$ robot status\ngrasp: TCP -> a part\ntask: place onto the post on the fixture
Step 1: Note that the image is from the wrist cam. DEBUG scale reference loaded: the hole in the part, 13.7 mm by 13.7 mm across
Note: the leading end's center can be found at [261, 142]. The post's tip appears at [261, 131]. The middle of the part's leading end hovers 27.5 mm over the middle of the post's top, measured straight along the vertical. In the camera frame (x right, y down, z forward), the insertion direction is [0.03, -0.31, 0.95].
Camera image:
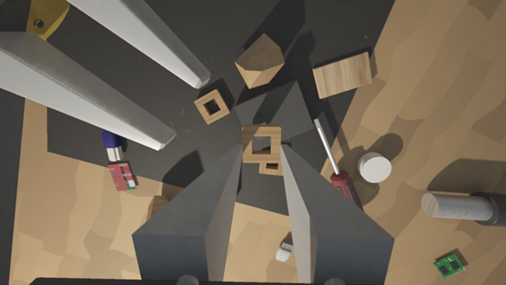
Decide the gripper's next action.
Roll the part 22.9° counterclockwise, as seen from its tail end. Then guide it straight on.
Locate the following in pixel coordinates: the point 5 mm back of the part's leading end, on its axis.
[261, 144]
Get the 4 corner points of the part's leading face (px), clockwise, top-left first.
[242, 124], [280, 124], [279, 158], [243, 158]
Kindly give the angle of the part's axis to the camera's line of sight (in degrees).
19.5°
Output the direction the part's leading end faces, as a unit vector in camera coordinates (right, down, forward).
[0.03, -0.31, 0.95]
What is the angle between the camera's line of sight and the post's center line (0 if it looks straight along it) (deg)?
16.7°
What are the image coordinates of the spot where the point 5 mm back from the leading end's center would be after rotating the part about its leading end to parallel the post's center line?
[261, 144]
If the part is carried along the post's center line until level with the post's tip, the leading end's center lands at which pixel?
[261, 131]
